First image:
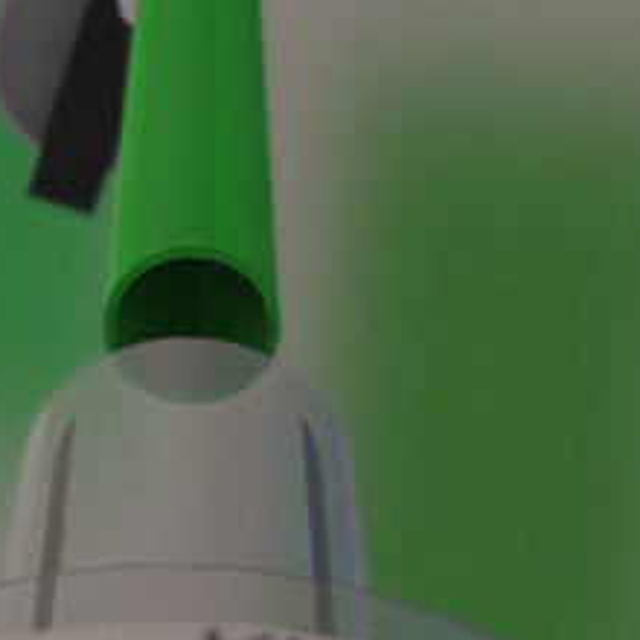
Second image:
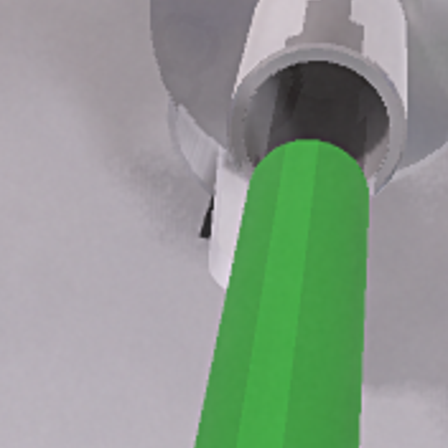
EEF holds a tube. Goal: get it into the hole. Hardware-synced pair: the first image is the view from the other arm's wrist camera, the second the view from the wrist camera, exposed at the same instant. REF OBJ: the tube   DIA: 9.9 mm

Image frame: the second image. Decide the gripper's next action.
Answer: It's lined up and straight, so push it straight in.
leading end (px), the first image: (192, 327)
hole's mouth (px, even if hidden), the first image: (187, 480)
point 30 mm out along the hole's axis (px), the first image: (193, 224)
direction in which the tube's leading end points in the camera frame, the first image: [0.01, 0.48, -0.88]
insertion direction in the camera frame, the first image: [0.01, 0.48, -0.88]
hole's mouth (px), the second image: (316, 132)
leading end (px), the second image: (308, 198)
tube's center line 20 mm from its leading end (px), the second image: (295, 298)
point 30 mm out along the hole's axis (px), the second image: (300, 263)
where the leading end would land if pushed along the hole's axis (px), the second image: (316, 132)
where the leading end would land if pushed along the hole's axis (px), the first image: (188, 480)
